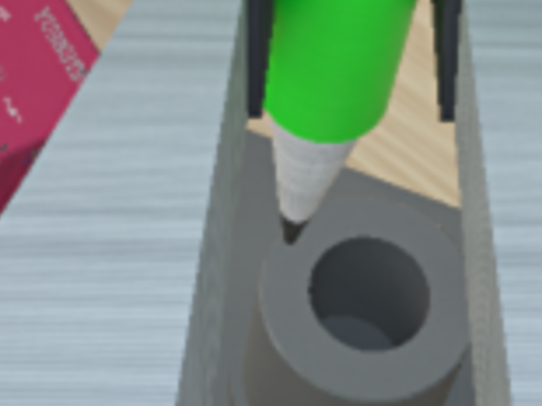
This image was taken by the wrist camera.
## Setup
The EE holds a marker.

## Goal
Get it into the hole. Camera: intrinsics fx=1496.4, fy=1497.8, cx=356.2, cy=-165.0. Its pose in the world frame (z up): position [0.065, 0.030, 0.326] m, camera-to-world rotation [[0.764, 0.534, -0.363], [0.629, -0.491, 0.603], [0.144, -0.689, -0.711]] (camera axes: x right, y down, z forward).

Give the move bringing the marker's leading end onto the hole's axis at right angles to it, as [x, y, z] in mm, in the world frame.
[10.4, 7.1, 0.0]

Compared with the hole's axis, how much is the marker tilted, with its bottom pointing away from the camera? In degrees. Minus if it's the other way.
0

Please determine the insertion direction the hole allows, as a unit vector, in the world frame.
[0.00, 0.00, -1.00]

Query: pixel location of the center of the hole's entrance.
[369, 292]

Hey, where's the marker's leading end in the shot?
[289, 240]

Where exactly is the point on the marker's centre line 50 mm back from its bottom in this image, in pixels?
[340, 16]

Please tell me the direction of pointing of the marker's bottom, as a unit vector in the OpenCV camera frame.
[-0.14, 0.69, 0.71]

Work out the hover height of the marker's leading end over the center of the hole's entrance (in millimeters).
10.9 mm

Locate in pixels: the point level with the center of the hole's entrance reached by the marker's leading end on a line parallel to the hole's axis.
[281, 278]

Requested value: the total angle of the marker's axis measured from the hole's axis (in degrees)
0 degrees
